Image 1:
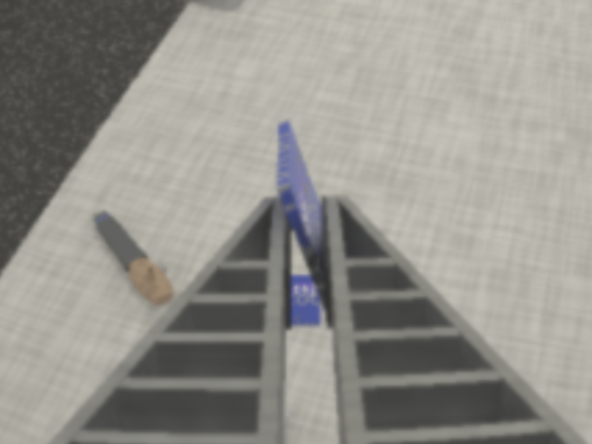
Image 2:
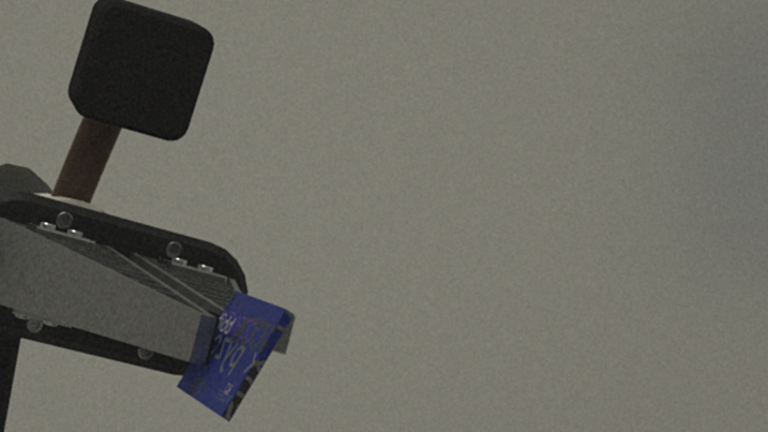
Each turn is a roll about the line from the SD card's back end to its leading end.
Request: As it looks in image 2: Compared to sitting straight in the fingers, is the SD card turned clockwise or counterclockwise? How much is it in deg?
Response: Clockwise, 18°
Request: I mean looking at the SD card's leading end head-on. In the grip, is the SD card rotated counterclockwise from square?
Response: No
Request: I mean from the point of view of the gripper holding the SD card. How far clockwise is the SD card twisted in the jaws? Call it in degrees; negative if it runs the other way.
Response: -18
